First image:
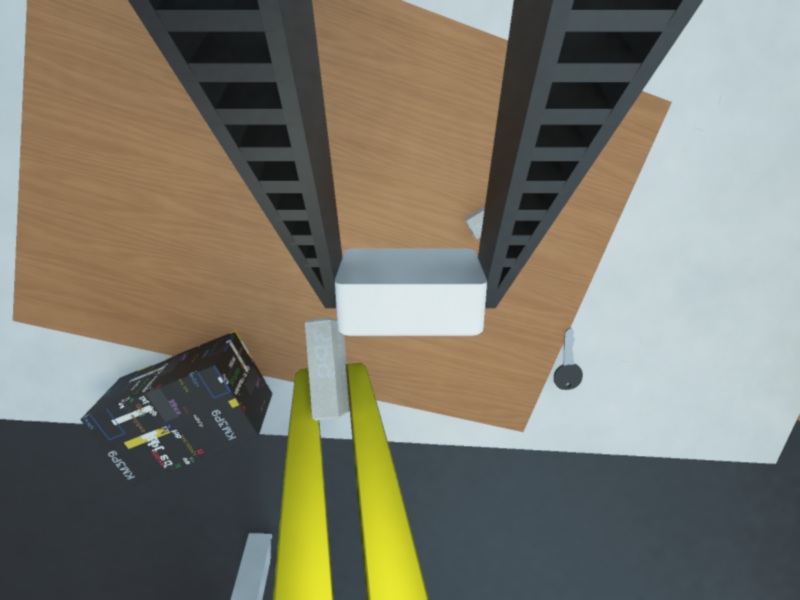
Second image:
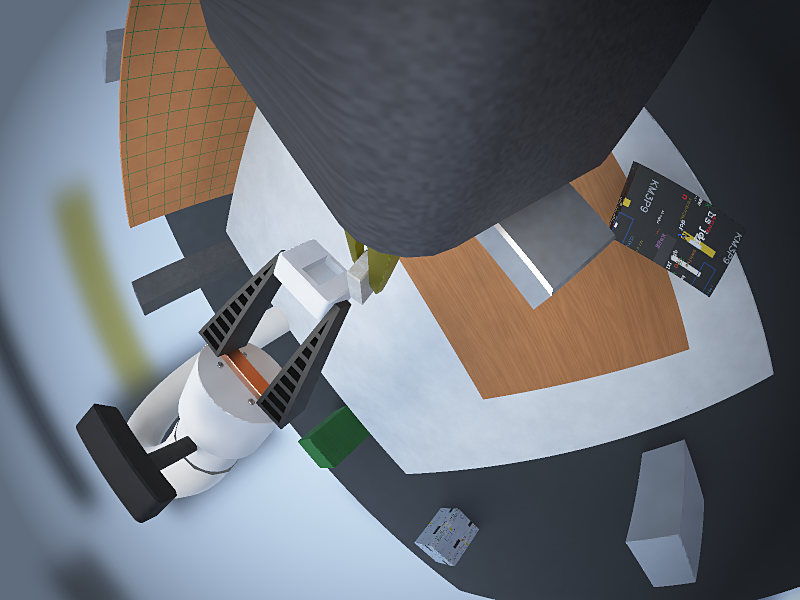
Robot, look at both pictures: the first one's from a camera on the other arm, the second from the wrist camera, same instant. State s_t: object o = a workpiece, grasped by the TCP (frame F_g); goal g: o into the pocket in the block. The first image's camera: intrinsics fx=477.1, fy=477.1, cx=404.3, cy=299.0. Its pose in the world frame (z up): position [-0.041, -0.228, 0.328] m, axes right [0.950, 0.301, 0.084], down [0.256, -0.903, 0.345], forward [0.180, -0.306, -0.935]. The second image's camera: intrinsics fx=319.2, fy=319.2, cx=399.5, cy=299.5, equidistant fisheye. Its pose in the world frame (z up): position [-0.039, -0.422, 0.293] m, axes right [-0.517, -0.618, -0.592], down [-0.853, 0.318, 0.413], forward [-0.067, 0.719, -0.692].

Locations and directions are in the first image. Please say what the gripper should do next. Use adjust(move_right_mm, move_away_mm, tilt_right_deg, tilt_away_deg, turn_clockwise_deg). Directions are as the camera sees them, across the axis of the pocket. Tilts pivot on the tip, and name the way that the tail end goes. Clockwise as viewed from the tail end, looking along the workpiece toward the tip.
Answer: adjust(24.7, -7.9, -3, 32, 6)

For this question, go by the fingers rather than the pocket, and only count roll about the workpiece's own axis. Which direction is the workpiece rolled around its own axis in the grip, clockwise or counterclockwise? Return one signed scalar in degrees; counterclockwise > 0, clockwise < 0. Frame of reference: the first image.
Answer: 21

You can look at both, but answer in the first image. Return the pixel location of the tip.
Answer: x=324, y=320

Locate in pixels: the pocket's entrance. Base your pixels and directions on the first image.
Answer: x=403, y=312

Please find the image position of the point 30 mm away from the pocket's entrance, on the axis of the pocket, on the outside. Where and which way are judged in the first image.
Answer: x=403, y=392

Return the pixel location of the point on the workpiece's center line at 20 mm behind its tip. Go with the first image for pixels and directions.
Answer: x=329, y=382

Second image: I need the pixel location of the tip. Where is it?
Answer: x=365, y=290

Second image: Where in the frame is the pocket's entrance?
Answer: x=323, y=270

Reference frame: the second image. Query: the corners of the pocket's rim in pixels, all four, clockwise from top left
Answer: x=301, y=268, x=327, y=255, x=343, y=271, x=319, y=286

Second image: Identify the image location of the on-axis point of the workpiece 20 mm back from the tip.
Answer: x=363, y=274

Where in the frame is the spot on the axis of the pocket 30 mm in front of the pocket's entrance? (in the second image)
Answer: x=342, y=230

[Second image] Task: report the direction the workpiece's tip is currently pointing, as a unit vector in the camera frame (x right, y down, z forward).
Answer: [-0.07, 0.36, 0.93]

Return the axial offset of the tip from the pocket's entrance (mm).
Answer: 5.4

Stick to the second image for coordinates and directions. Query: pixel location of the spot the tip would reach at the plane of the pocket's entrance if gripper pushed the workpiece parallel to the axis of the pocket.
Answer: x=361, y=296

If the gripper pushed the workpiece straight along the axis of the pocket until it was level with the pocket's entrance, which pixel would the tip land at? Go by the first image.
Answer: x=323, y=305

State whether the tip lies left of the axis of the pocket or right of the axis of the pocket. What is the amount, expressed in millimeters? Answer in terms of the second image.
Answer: 25.6 mm right

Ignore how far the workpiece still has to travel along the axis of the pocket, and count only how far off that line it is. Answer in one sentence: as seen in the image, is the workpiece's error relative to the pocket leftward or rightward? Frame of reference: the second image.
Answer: Its error is rightward.
